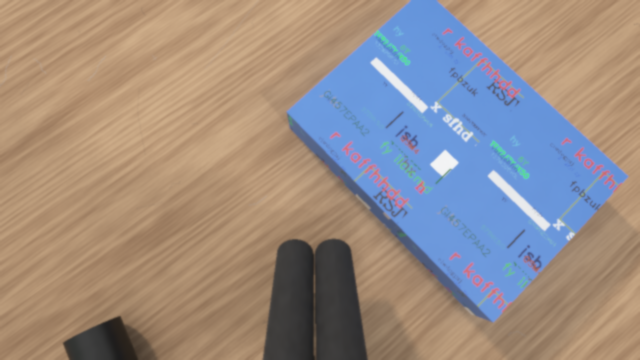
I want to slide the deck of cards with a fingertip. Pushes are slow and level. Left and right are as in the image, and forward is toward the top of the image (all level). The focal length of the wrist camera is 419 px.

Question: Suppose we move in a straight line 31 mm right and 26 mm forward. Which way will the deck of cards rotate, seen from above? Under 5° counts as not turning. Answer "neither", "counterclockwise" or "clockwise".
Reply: neither

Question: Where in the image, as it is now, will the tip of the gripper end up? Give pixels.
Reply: [411, 183]
